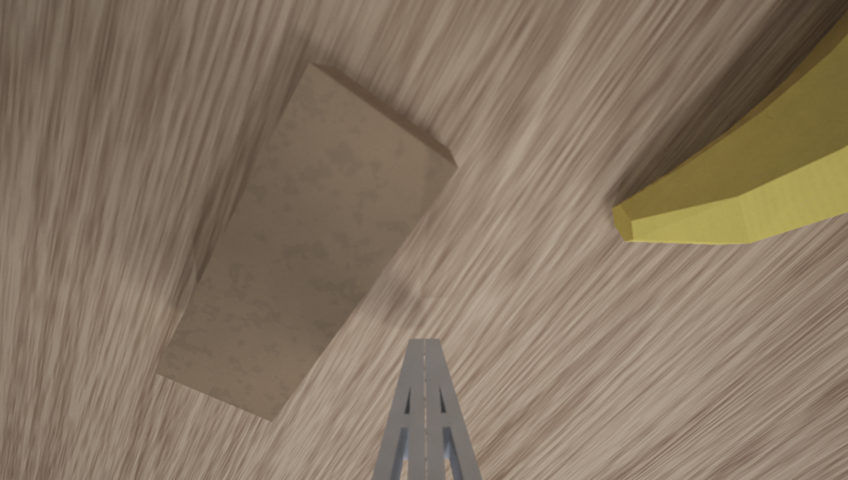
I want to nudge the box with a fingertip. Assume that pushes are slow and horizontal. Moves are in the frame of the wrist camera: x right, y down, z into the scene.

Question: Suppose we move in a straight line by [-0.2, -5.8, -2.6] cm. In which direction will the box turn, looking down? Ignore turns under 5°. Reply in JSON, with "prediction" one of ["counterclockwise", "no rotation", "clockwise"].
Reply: {"prediction": "counterclockwise"}

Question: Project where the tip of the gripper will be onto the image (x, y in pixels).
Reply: [415, 109]

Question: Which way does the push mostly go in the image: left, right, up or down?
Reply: up
